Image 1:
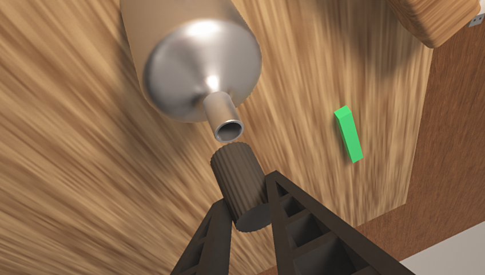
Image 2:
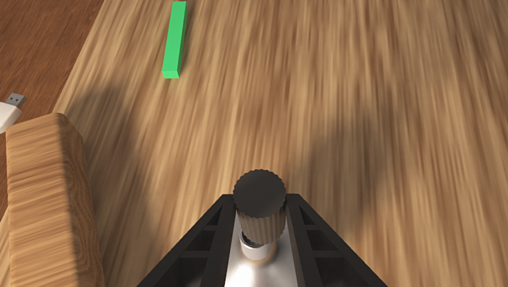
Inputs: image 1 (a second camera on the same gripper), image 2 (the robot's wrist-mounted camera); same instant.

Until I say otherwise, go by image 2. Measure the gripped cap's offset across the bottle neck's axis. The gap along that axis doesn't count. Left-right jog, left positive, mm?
3.5 mm
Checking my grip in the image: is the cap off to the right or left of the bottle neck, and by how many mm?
Right, 3.5 mm
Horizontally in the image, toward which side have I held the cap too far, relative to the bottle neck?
The right.
